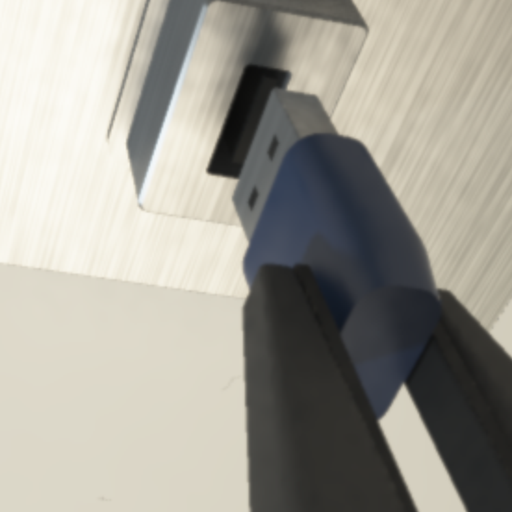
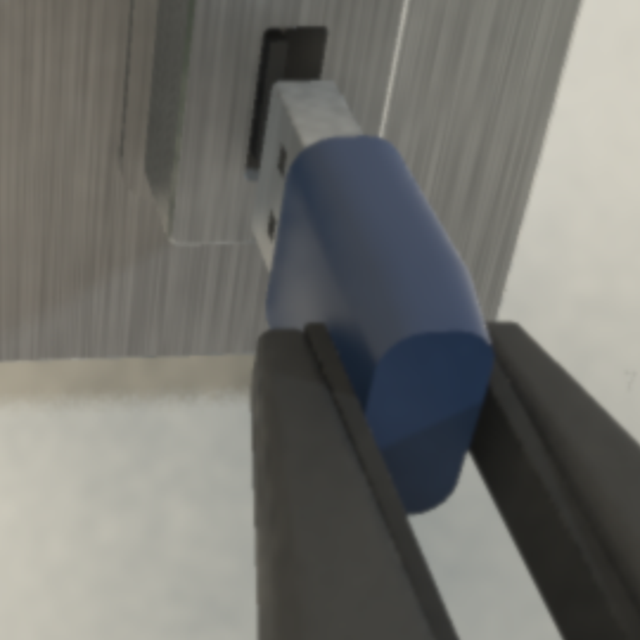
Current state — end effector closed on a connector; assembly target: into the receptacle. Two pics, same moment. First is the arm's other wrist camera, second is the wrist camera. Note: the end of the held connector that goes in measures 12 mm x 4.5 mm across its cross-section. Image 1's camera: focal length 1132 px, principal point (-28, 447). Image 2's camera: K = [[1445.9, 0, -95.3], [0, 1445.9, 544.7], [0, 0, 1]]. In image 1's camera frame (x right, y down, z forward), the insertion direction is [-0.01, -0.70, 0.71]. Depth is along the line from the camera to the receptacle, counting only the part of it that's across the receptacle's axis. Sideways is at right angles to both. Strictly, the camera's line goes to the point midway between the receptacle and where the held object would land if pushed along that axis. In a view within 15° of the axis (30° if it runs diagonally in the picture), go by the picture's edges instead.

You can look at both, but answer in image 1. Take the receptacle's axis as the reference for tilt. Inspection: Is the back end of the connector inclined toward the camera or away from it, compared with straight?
The back end is inclined 2° toward the camera.

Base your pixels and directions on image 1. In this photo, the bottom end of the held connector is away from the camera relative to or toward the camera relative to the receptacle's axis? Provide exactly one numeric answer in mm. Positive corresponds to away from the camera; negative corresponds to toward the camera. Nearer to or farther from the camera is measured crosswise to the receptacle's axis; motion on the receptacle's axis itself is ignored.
0
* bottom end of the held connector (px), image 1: (272, 148)
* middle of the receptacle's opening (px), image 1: (247, 124)
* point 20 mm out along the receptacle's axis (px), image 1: (289, 236)
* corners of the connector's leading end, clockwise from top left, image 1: (272, 86), (318, 94), (272, 206), (229, 199)
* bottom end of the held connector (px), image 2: (290, 156)
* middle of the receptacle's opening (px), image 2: (285, 106)
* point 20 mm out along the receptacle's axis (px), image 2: (351, 224)
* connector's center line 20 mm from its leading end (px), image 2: (357, 300)
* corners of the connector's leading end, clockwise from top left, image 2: (272, 80), (334, 78), (307, 226), (250, 227)
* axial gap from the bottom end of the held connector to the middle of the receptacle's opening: 7 mm
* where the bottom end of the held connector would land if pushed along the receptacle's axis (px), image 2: (271, 120)
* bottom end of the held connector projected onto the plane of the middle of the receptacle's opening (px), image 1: (259, 115)

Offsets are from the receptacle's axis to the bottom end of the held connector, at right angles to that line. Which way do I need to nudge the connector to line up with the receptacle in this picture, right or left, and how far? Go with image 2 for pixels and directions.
Right, 1 mm

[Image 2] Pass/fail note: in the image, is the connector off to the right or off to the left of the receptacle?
Off to the left
